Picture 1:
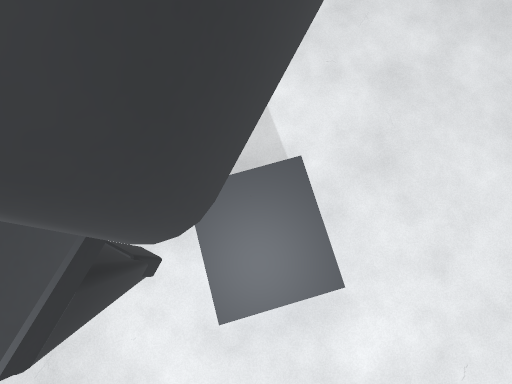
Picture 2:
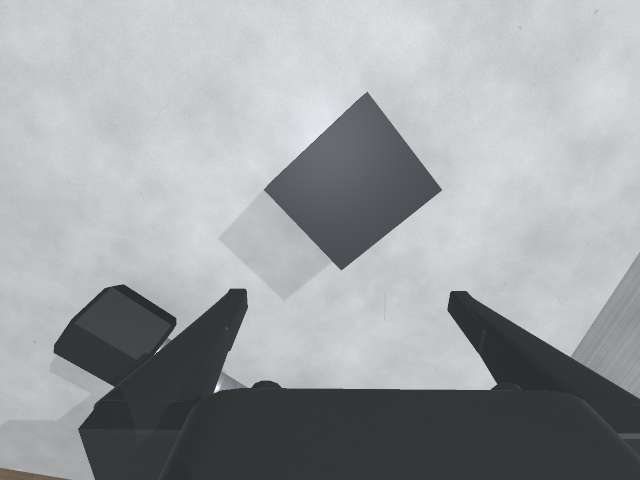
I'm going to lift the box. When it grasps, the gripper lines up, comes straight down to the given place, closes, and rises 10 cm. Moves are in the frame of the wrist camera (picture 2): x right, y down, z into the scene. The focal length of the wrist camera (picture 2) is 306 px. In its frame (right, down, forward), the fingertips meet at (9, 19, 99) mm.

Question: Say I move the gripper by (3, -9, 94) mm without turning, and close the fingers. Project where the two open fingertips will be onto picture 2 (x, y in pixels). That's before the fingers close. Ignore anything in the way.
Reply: (287, 255) and (390, 256)

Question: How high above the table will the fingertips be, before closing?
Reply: 16 mm

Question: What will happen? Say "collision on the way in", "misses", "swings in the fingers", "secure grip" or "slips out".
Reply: slips out

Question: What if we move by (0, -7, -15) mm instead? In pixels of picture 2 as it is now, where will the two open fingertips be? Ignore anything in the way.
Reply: (234, 283) and (471, 286)

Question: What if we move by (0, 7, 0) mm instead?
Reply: (247, 320) and (447, 322)

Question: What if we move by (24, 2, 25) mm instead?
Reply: (320, 290) and (481, 292)

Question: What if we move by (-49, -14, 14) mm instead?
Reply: (122, 254) and (298, 256)
